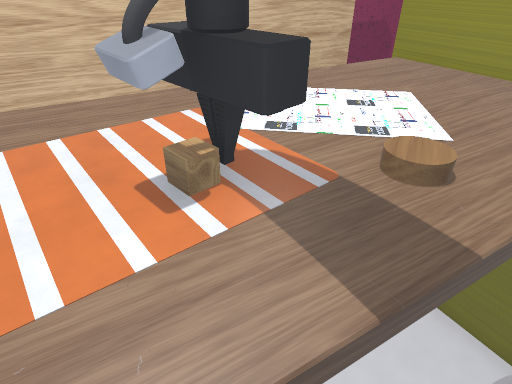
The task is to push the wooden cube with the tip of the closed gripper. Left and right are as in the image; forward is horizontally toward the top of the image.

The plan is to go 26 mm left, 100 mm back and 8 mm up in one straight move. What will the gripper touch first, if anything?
The wooden cube
